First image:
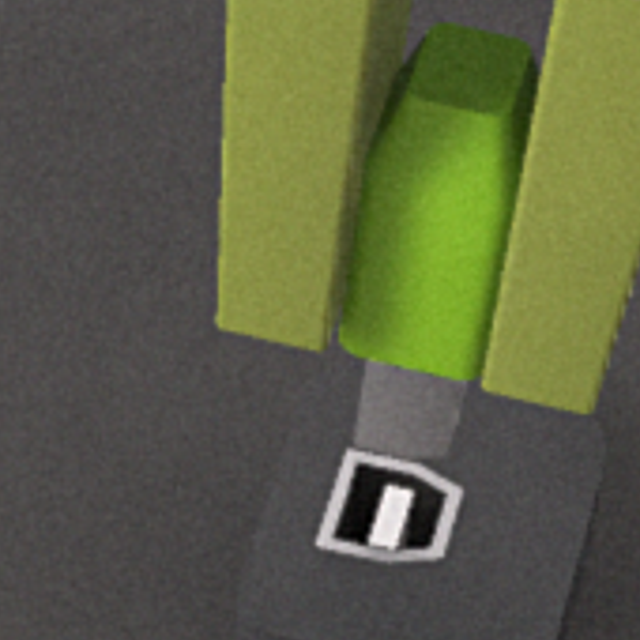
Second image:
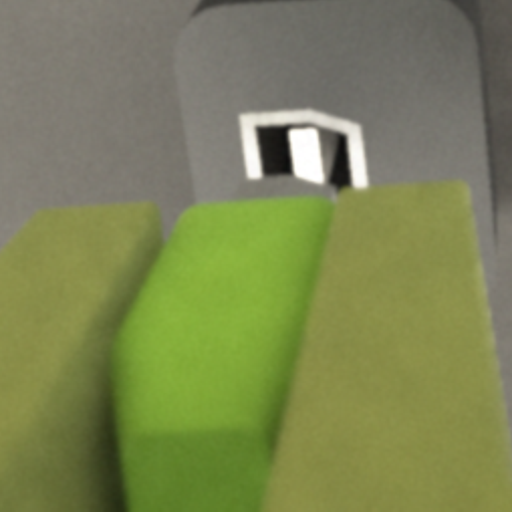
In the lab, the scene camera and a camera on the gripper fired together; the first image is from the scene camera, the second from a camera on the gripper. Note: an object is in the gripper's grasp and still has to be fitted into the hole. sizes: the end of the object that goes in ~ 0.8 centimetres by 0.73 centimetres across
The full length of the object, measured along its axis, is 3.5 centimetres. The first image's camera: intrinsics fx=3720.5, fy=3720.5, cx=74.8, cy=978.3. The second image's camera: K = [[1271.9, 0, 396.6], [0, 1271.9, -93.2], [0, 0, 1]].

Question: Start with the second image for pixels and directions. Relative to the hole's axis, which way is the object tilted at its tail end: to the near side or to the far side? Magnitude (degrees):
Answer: 5° to the near side
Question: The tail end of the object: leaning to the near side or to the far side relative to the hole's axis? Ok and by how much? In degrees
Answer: 5° to the near side
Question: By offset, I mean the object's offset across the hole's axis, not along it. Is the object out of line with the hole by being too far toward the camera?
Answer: Yes
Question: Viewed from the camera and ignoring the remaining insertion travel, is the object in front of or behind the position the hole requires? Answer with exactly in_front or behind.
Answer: in_front
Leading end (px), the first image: (408, 425)
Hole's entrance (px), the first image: (391, 510)
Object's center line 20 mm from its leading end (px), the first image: (442, 232)
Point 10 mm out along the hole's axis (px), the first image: (401, 428)
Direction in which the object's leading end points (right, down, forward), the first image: [-0.06, 0.61, 0.79]
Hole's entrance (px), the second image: (306, 168)
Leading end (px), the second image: (293, 221)
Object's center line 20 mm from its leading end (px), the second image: (251, 355)
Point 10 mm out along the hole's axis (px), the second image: (288, 227)
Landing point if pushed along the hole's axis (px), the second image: (310, 162)
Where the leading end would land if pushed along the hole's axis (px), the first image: (399, 507)
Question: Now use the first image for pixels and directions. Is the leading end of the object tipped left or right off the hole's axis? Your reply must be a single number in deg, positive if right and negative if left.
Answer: -2
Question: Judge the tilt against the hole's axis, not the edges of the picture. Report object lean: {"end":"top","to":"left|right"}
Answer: {"end":"top","to":"right"}
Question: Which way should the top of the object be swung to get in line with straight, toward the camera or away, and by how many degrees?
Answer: Toward the camera, 5°
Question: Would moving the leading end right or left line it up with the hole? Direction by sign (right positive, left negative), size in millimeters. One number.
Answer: -1
